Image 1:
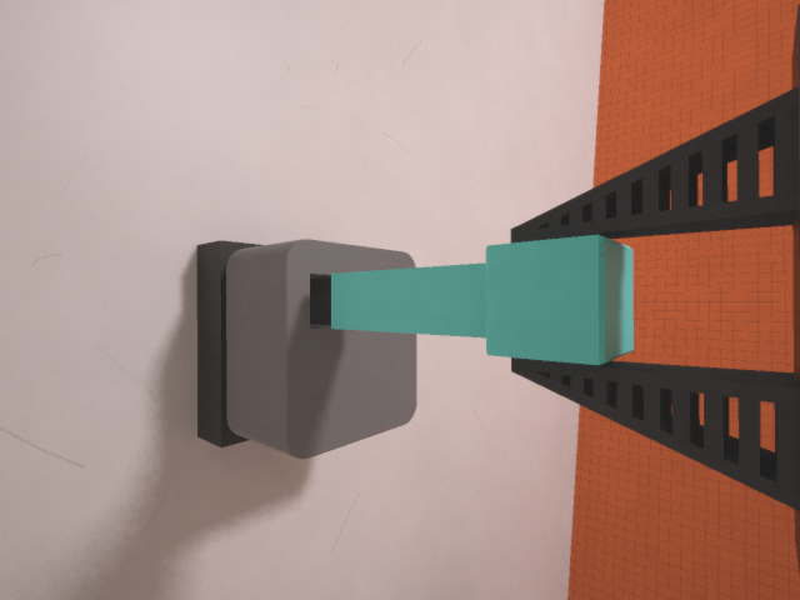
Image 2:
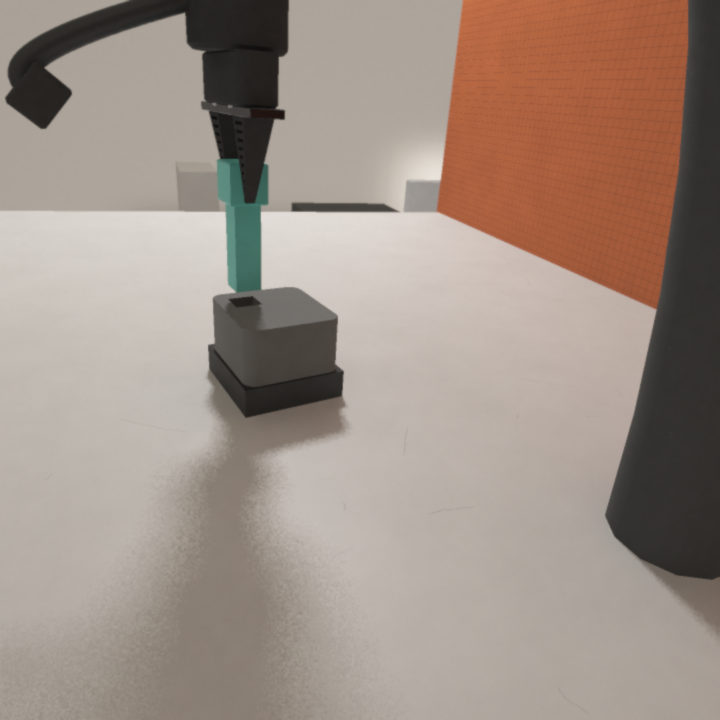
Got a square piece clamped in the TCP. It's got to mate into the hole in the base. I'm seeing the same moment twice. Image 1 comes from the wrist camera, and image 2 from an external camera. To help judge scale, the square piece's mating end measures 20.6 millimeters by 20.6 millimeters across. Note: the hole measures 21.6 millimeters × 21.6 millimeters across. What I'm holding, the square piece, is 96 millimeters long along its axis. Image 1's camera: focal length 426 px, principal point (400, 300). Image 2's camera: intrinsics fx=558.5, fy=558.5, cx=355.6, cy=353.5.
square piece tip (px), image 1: (351, 301)
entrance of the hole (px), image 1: (331, 301)
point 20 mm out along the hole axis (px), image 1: (366, 301)
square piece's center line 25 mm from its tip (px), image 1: (400, 300)
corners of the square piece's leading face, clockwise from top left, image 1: (331, 273), (370, 275), (370, 326), (331, 328)
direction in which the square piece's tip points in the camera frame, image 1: [-0.76, 0.00, 0.65]
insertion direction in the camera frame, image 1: [-0.76, 0.01, 0.65]
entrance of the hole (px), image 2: (244, 301)
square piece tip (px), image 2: (244, 287)
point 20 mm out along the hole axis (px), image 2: (244, 277)
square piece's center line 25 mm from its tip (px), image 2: (244, 256)
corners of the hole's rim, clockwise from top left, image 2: (227, 298), (252, 296), (262, 304), (236, 307)
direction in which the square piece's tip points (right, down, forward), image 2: [-0.07, 0.91, 0.42]
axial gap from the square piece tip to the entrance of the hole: 12.1 mm
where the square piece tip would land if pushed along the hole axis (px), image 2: (244, 301)
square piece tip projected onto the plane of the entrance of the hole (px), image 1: (331, 301)
